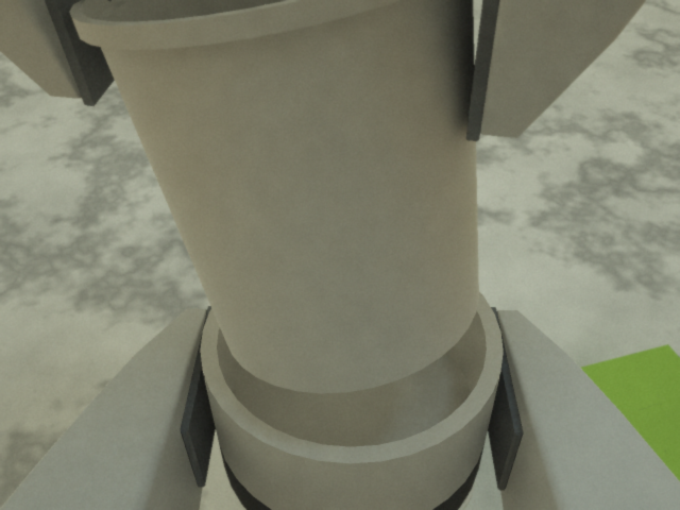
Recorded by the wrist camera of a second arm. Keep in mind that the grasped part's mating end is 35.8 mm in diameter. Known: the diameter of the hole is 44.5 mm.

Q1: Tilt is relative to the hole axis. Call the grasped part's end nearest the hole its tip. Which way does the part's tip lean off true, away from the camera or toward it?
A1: Toward

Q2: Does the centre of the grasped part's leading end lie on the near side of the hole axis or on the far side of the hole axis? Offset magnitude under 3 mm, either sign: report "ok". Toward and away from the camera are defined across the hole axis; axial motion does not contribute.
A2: near side

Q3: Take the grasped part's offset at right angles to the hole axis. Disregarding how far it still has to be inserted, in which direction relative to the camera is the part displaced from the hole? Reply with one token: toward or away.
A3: toward

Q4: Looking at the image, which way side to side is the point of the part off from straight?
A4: Right

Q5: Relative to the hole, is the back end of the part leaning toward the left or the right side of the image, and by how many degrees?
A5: Toward the left side, 10 degrees
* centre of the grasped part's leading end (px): x=349, y=298
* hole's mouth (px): x=351, y=331
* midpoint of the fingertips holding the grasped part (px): x=291, y=79
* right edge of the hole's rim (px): x=484, y=331
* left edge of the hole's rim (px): x=218, y=331
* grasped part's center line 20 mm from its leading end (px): x=321, y=172
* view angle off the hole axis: 43°
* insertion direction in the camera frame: [0.01, 0.77, 0.64]
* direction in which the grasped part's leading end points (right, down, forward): [0.18, 0.82, 0.55]
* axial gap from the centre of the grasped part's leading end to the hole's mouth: 16 mm
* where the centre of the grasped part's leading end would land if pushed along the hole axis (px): x=349, y=373
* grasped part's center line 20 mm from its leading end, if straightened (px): x=348, y=178
